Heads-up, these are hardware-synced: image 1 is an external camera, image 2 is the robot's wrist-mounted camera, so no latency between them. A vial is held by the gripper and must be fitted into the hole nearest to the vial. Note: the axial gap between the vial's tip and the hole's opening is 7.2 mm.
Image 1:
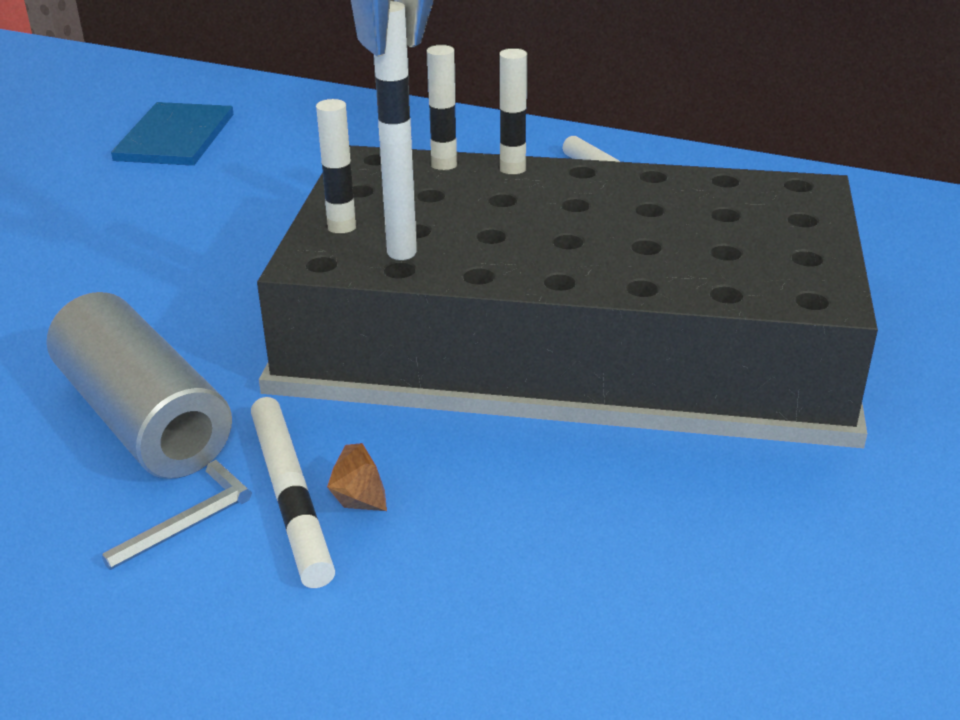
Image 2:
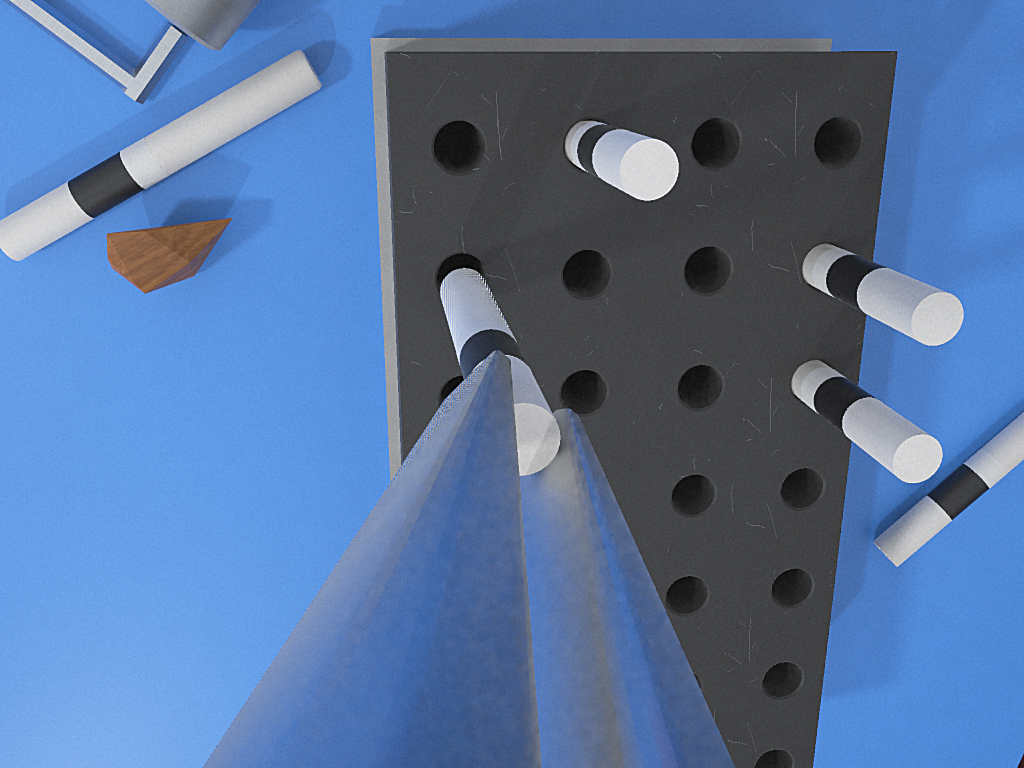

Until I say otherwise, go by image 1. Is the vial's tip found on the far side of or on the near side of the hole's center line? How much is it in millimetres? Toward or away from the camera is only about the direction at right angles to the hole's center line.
0.6 mm to the near side
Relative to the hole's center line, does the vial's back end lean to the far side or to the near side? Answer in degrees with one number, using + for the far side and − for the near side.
0.0
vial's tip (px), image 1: [401, 253]
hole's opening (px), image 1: [399, 269]
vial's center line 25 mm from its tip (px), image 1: [398, 191]
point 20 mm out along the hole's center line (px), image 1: [396, 221]
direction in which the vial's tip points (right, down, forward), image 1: [0.01, 0.81, 0.58]
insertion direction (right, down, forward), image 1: [0.01, 0.81, 0.58]
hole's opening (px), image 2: [462, 278]
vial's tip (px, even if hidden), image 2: [463, 290]
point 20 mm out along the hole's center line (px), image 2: [470, 298]
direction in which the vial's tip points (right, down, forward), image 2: [-0.13, -0.32, 0.94]
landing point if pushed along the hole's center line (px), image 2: [461, 283]
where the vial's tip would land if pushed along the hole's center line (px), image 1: [402, 270]
